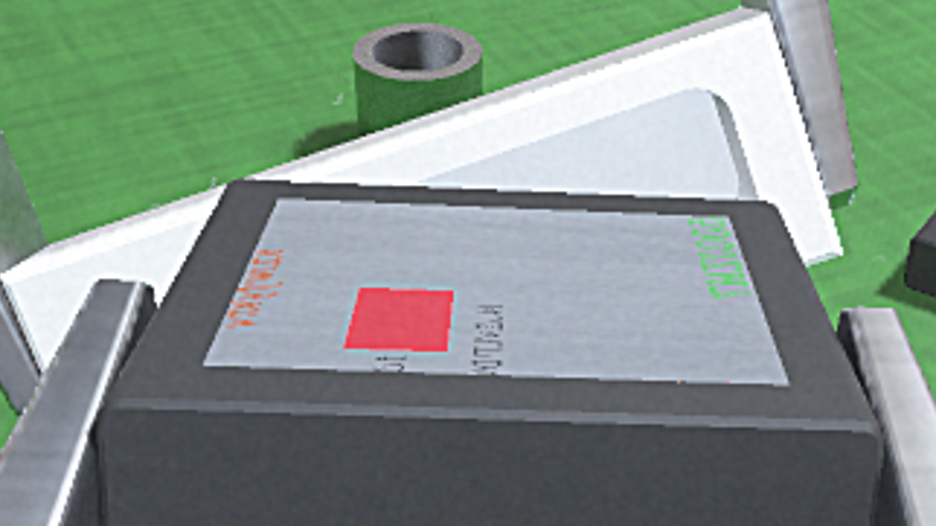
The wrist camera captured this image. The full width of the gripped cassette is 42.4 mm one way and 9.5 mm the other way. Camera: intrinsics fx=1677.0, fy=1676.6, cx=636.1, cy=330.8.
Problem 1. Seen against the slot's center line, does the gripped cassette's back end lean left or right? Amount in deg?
left, 1°
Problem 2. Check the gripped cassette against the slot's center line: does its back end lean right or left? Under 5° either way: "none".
none
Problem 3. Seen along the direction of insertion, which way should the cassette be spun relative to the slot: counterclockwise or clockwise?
It should be spun counterclockwise.
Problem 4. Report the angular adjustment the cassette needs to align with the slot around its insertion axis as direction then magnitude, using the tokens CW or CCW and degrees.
CCW 21
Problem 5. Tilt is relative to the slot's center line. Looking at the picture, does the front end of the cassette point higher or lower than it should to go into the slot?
higher
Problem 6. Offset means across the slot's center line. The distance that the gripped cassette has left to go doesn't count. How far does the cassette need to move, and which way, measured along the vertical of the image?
1 mm toward the bottom
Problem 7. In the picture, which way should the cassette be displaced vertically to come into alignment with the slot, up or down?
Down
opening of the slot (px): [477, 245]
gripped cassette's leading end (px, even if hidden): [504, 247]
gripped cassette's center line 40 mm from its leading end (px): [496, 484]
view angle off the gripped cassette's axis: 19°
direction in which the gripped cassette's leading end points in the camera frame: [-0.06, -0.37, 0.93]
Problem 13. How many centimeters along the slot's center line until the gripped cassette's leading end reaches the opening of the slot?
Unclear from nearly end-on: probably 0 to 1.2 cm. A look from the side would settle it.
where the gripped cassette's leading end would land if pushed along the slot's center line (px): [504, 233]
